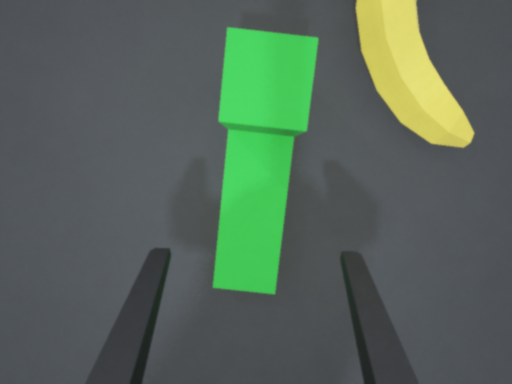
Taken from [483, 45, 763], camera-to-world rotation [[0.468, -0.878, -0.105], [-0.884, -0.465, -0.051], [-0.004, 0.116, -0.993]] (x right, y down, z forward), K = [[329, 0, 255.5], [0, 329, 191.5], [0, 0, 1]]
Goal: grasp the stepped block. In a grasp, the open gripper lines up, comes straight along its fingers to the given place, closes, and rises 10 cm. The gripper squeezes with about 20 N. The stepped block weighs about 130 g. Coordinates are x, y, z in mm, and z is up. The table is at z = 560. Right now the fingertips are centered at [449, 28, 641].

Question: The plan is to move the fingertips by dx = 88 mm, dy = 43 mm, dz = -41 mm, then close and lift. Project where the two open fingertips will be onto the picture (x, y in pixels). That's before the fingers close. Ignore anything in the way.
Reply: [194, 23] and [332, 25]

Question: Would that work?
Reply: Yes.

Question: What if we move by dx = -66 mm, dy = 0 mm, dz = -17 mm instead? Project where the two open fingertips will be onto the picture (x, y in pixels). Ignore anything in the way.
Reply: [116, 364] and [259, 366]

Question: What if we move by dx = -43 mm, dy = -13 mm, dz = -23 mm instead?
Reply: [168, 329] and [307, 331]
